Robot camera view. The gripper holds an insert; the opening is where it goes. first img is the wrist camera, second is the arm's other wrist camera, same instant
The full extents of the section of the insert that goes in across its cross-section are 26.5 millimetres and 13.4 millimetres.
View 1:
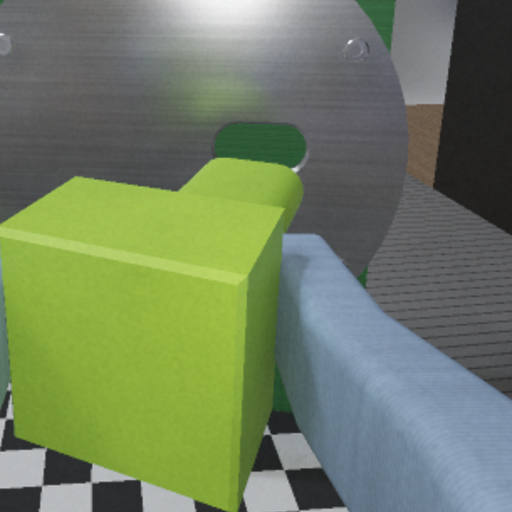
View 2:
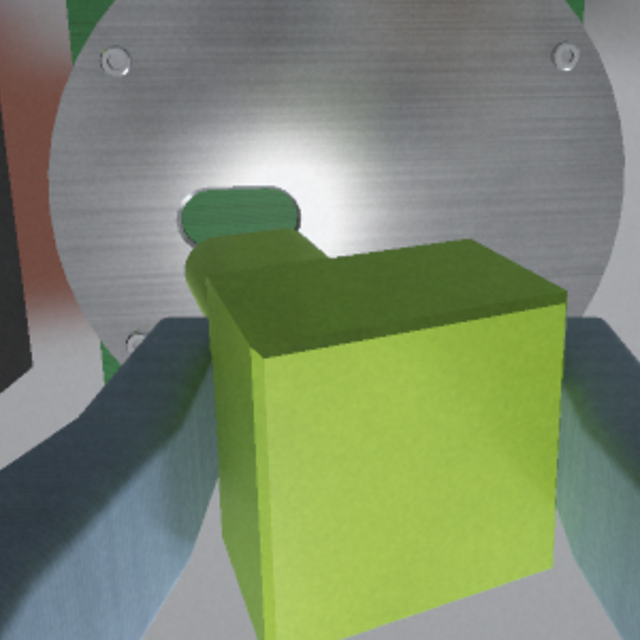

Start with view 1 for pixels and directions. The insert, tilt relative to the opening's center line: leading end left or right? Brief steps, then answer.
Leading end at (251, 184)
50 mm back along its center line: (184, 274)
If it were straight, that would be at (260, 279)
The difference has a component of 75.7 px left
At about 5.55 px/mm, that's 75.7 / 5.55 = 13.6 mm
Its back end leans asin(13.6 / 50) = 16° that way, so its leading end points right
Final answer: Right
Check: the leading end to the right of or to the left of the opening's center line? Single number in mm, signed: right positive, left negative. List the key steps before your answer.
Leading end at (251, 184), opening at (260, 148)
Gap along the axis ≈ 32.0 mm
Pushed straight in, it lands at (248, 148)
Its miss has a component of 11.8 px left
Scale that way ≈ 3.33 px/mm
Offset = 11.8 / 3.33 = 3.5 mm
Final answer: -3.5
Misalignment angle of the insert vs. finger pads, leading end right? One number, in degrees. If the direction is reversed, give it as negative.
23
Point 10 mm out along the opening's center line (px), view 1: (261, 158)
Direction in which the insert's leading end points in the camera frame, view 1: [0.40, -0.26, 0.88]
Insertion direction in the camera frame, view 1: [0.13, -0.26, 0.96]
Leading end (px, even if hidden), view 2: (249, 262)
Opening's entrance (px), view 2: (239, 219)
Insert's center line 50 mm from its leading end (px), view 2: (334, 365)
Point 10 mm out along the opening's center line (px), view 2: (237, 231)
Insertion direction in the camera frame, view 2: [-0.13, -0.25, 0.96]
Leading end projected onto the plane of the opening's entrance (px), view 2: (254, 218)
